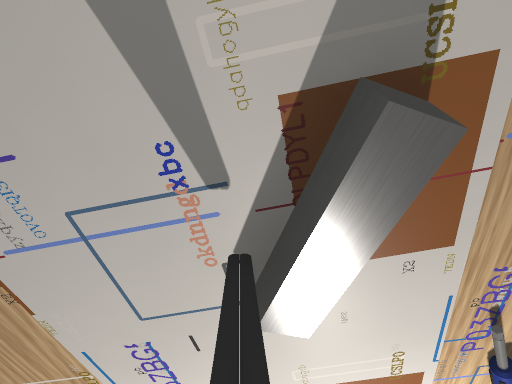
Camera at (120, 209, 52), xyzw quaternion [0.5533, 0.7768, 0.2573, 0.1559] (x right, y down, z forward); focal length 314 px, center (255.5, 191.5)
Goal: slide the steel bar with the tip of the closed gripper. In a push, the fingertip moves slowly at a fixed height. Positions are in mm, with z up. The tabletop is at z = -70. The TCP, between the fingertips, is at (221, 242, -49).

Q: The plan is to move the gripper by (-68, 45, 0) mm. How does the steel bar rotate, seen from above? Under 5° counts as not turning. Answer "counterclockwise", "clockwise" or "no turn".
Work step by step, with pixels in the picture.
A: The push goes from (239, 257) to (409, 160).
In the picture, it goes mostly right.
The center of mass is at (330, 231). Projected to the push's height, it's at (333, 242).
The push's line passes above the center of mass.
Pushing right, above the center of mass, turns it clockwise.
Answer: clockwise
